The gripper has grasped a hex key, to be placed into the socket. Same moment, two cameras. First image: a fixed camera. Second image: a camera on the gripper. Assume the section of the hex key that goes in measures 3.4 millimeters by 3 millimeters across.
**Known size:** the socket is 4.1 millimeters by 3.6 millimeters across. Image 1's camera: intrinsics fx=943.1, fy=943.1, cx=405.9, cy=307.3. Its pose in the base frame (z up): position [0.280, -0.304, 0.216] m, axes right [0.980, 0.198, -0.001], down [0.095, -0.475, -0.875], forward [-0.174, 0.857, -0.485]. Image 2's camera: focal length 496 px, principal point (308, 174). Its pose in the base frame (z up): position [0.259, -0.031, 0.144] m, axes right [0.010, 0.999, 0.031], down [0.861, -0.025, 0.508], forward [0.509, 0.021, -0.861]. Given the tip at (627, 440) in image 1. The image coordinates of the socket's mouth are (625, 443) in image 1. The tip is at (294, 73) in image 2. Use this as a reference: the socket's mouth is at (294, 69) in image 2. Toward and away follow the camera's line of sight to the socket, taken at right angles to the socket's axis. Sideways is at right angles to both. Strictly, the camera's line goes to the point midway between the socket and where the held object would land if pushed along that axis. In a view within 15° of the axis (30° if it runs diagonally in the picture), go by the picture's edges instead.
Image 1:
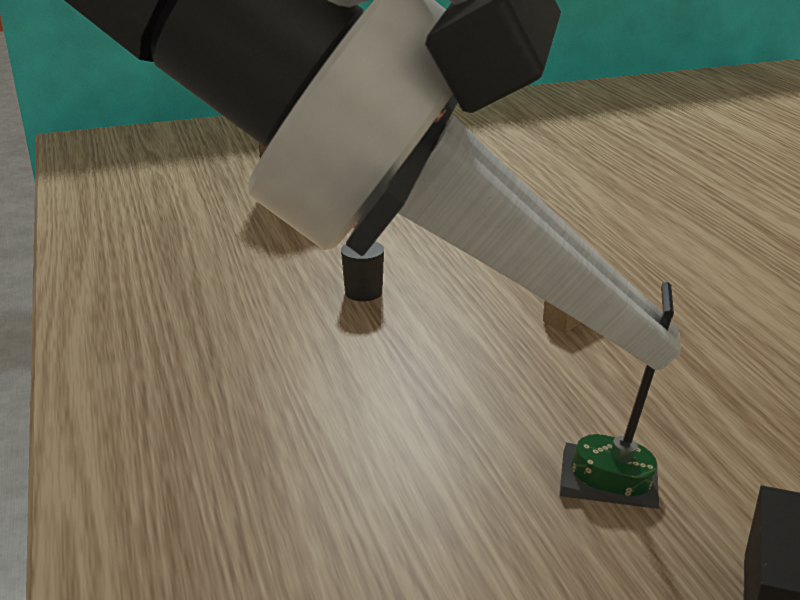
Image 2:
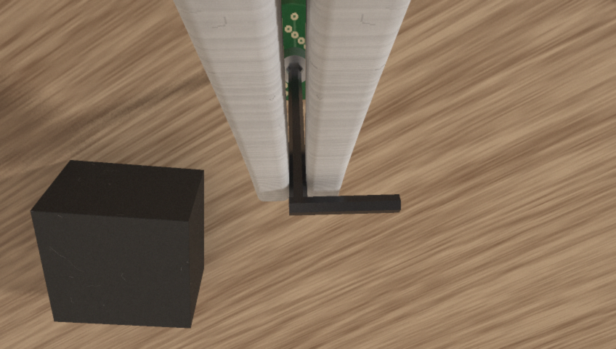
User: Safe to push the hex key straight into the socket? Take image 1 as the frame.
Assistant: Yes. It's lined up and straight, so slide it straight in.
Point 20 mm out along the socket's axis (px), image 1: (640, 397)
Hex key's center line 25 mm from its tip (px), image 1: (646, 382)
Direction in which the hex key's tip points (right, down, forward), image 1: [-0.13, 0.85, 0.50]
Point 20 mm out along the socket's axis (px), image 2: (295, 108)
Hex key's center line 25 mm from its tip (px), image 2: (296, 124)
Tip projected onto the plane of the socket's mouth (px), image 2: (294, 70)
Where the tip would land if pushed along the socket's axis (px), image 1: (626, 443)
